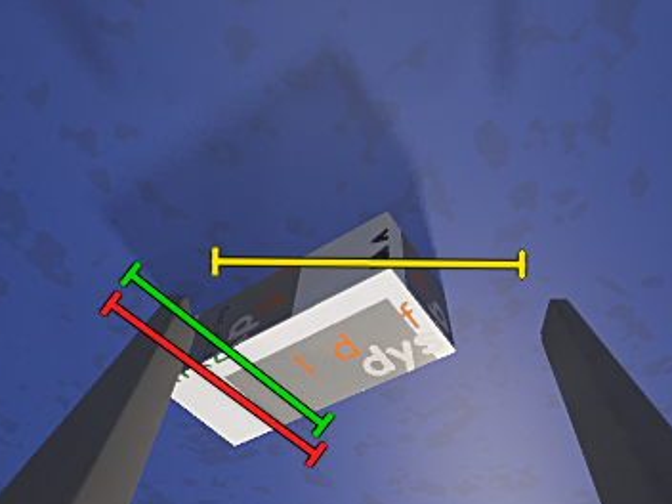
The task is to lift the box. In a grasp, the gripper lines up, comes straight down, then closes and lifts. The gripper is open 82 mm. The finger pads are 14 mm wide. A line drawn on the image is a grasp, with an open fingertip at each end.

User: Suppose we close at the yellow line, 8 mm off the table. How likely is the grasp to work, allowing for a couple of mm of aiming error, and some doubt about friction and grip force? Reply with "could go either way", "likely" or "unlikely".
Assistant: unlikely
